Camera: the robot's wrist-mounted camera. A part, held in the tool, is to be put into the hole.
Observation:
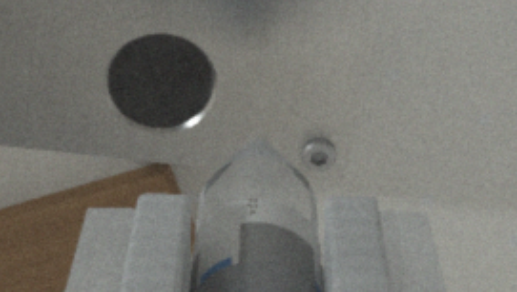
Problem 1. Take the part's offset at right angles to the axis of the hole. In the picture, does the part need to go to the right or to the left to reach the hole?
It needs to go to the left.
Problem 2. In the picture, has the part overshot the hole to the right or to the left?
It has overshot to the right.
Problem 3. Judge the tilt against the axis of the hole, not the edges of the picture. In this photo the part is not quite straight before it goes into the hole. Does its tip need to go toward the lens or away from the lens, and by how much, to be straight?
Toward the lens, 3°
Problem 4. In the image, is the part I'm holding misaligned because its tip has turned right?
Yes
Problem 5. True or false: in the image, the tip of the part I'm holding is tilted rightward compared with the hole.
True
